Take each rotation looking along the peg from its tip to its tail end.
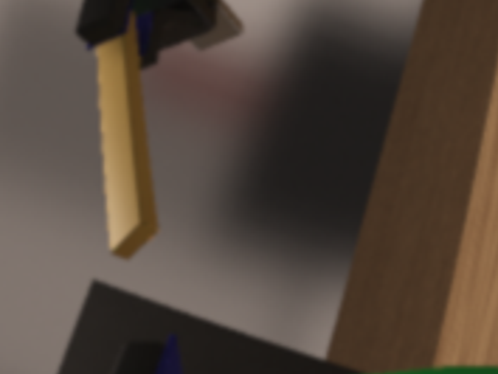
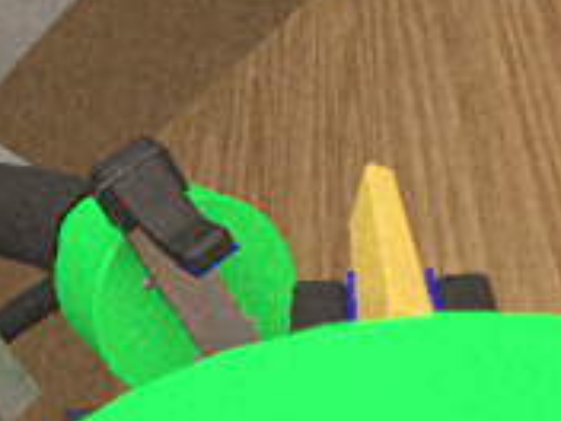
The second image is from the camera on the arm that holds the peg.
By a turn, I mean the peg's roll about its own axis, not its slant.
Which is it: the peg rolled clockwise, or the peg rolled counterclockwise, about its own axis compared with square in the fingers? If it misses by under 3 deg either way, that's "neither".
counterclockwise

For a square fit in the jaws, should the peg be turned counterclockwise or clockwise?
clockwise
